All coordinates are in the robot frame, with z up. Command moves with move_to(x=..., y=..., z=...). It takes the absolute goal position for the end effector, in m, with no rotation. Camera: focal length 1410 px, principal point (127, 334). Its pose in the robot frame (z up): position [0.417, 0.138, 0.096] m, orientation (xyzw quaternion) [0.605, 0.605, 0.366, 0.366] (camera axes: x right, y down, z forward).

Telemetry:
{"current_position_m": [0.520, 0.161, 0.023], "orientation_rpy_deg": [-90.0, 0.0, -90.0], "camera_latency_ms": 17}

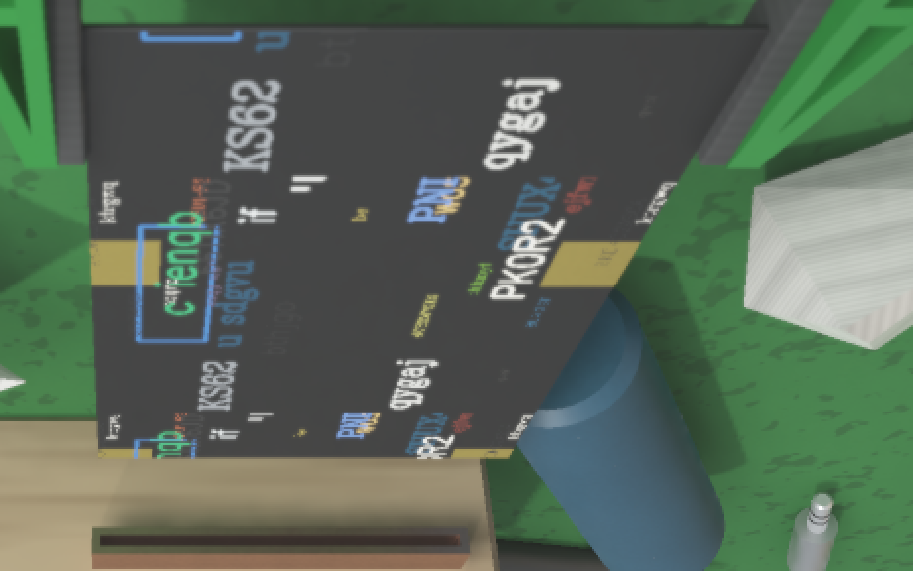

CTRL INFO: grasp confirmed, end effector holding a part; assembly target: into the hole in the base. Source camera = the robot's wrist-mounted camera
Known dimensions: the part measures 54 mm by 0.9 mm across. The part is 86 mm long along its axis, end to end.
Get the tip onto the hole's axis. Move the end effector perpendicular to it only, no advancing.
move_to(x=0.520, y=0.161, z=0.023)
